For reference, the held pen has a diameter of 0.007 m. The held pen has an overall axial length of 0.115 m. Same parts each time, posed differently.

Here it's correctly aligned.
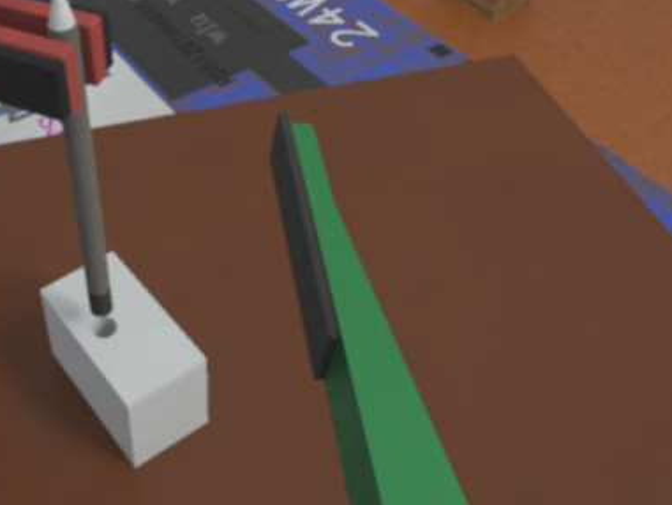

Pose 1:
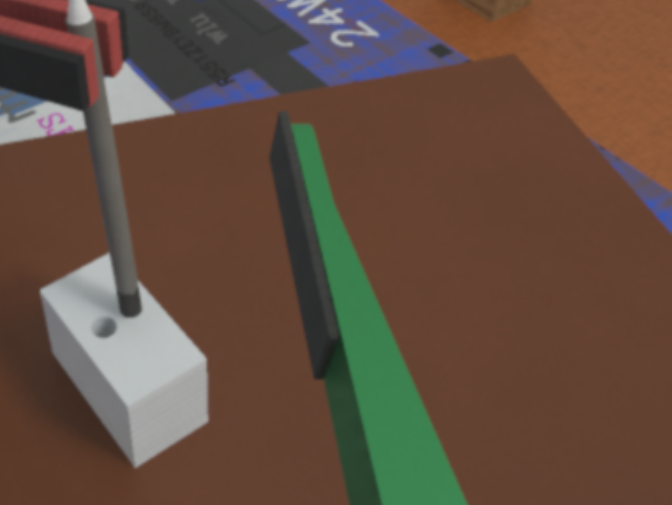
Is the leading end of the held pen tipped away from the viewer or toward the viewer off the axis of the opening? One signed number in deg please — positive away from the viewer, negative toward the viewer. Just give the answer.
-5.2
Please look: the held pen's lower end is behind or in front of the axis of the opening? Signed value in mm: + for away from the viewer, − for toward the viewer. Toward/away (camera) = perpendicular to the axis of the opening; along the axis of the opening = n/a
4.1

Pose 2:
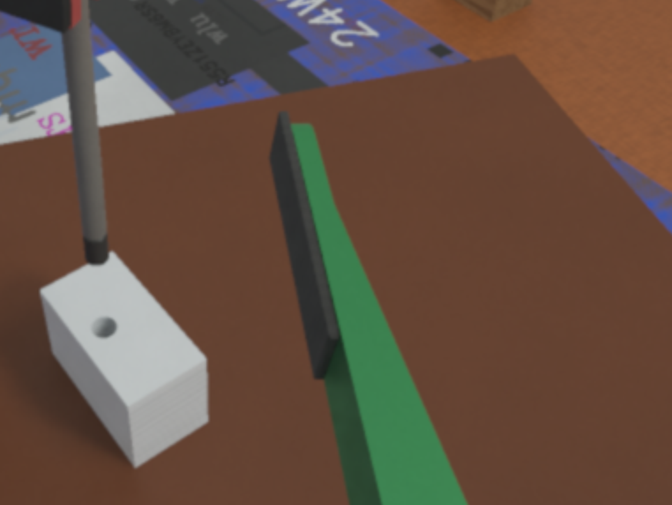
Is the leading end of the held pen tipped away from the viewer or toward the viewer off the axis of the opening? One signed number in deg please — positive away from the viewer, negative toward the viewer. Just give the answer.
-2.6
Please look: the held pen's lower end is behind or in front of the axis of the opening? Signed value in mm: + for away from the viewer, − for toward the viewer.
3.0

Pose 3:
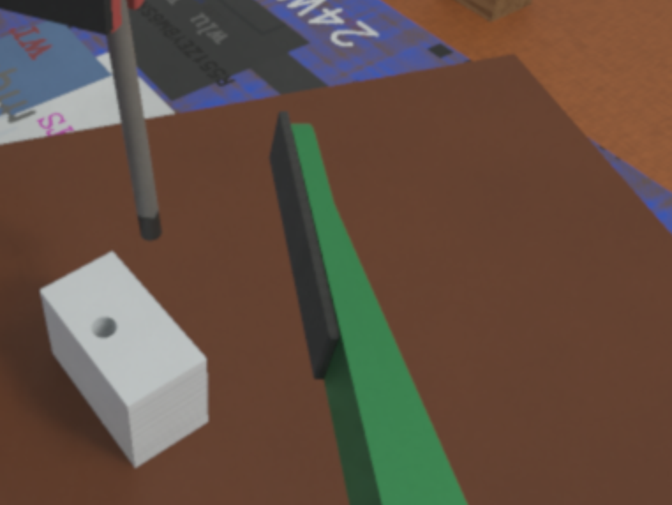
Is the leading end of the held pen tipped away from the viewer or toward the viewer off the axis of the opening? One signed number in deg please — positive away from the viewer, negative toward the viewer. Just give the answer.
-2.6
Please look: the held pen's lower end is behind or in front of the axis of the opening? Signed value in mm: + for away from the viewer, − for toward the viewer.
28.8

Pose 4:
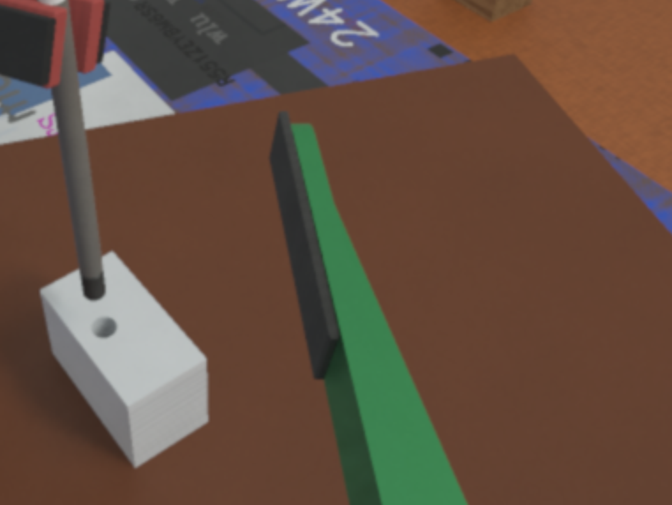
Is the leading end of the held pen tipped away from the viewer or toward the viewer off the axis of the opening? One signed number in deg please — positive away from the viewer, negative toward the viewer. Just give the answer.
0.0
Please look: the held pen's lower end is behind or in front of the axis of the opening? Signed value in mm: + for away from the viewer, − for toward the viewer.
1.5

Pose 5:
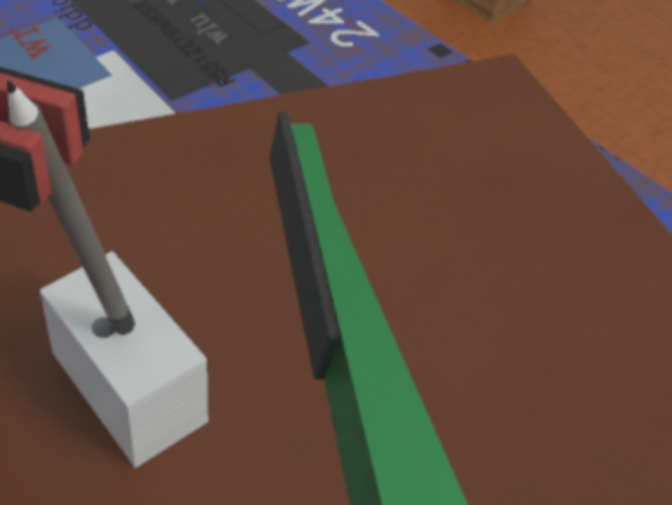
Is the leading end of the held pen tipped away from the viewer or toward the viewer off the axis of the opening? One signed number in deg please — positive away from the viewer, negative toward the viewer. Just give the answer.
10.0
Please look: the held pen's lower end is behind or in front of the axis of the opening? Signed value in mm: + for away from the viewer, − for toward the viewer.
-3.1

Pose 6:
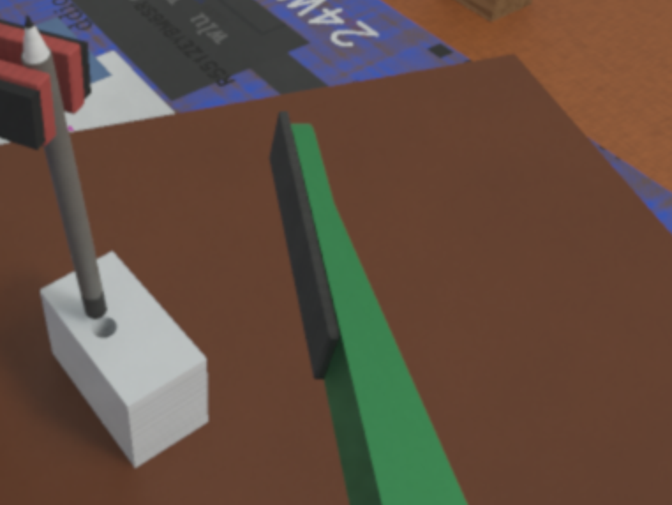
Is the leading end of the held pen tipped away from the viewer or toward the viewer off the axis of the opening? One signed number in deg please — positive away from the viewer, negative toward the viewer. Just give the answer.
3.6
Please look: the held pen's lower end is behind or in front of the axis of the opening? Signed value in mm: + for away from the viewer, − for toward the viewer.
4.1

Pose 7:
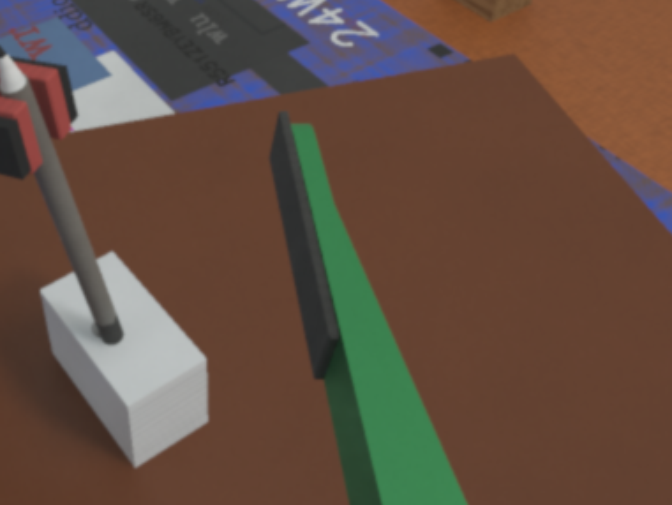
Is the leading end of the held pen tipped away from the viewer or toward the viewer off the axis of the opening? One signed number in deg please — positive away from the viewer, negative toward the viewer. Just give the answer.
1.9
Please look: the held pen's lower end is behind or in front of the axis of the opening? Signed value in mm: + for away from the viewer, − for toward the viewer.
-4.5
